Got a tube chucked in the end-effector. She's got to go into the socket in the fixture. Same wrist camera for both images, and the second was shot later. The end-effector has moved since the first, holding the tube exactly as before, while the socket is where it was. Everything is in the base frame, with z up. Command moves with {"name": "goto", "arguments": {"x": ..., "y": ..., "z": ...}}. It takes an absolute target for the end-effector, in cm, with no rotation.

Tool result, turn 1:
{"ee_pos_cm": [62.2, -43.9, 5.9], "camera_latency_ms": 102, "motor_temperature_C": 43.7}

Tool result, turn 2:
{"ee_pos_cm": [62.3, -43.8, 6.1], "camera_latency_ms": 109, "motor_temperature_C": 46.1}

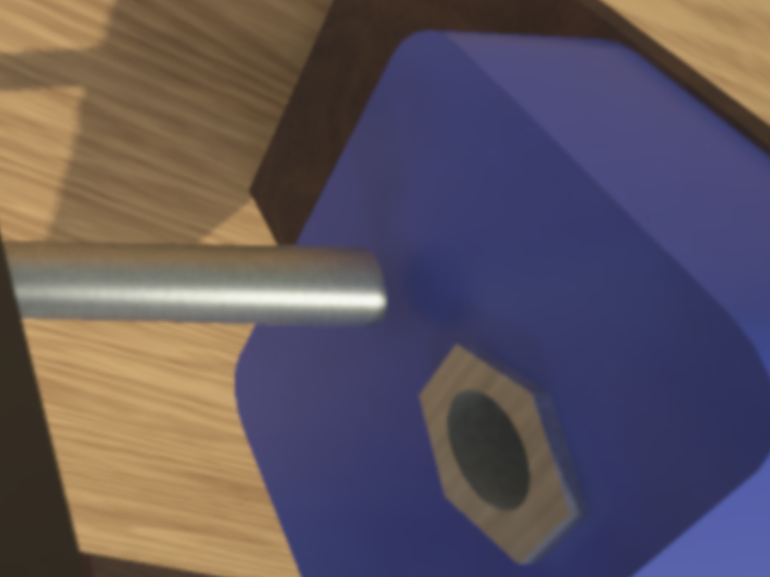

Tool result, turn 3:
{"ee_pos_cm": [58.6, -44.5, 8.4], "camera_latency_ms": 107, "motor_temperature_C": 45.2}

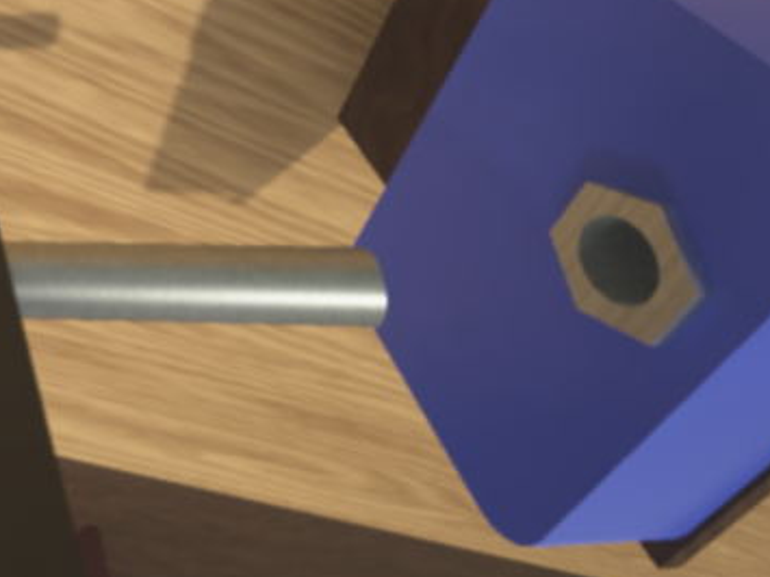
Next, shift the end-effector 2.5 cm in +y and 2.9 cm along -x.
{"name": "goto", "arguments": {"x": 55.7, "y": -42.0, "z": 8.4}}
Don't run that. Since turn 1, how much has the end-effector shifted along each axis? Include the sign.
[-3.6, -0.6, 2.5]
